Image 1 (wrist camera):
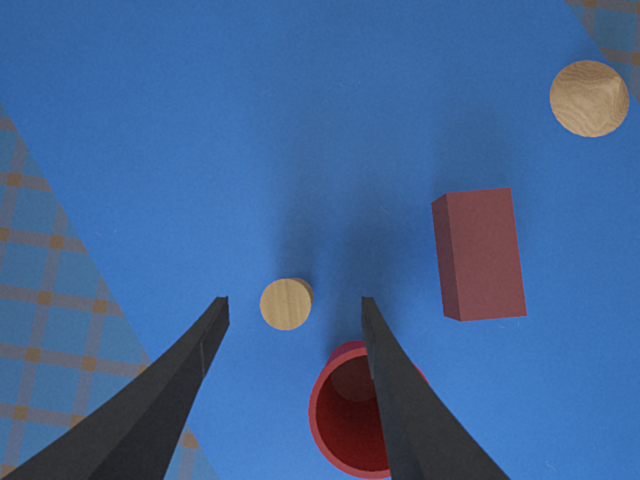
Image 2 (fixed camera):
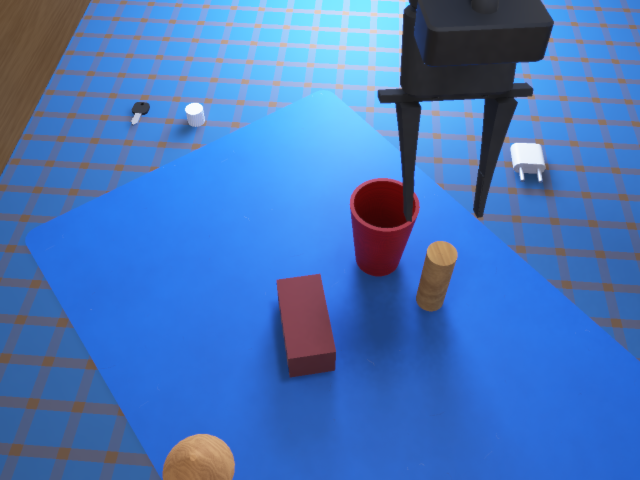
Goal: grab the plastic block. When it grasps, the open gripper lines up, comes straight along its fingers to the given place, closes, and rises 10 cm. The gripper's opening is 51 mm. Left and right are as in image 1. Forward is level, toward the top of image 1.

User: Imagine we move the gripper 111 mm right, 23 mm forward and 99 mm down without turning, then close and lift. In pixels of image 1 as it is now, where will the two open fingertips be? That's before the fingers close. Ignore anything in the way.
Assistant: (441, 260) and (522, 260)

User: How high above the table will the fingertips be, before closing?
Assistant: 27 mm

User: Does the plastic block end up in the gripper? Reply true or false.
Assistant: true

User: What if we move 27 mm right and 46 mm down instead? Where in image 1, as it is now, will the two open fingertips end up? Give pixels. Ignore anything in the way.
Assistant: (304, 302) and (407, 302)

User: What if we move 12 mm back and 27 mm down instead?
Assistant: (241, 332) and (355, 332)

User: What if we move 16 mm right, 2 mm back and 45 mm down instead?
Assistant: (282, 305) and (385, 306)
